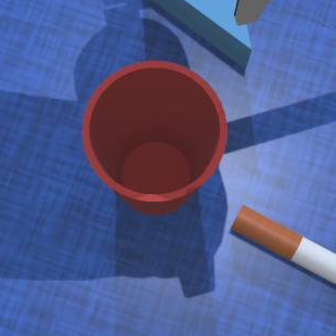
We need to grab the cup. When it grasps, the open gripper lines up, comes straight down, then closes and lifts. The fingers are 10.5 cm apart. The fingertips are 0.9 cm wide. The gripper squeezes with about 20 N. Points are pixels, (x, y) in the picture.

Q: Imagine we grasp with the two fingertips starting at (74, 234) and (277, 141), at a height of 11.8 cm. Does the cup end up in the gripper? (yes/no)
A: no
